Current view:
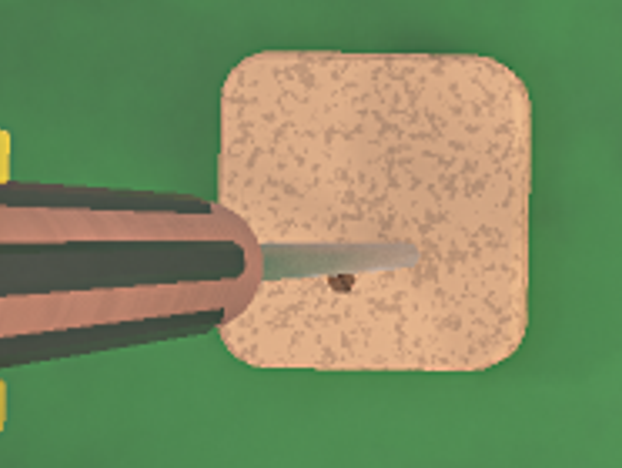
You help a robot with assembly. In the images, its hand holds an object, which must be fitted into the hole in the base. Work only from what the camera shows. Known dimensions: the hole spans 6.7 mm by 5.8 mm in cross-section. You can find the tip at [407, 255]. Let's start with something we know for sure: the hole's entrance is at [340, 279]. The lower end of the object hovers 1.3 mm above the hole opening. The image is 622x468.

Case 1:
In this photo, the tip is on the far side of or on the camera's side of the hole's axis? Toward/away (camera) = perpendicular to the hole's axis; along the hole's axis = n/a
Camera's side

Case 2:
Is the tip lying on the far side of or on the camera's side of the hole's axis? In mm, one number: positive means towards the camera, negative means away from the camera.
16.0

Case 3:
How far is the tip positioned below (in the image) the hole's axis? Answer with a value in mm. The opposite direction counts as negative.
-4.4

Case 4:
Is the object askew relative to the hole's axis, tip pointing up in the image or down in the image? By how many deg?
0°

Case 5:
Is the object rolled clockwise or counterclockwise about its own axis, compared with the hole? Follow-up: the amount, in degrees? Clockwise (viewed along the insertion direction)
Can't tell exactly from this view: somewhere between 22° clockwise and 7° counterclockwise. I'd look again from closer, or from another side.

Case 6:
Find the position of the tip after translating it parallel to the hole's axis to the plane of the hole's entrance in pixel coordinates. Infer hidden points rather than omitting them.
[409, 254]
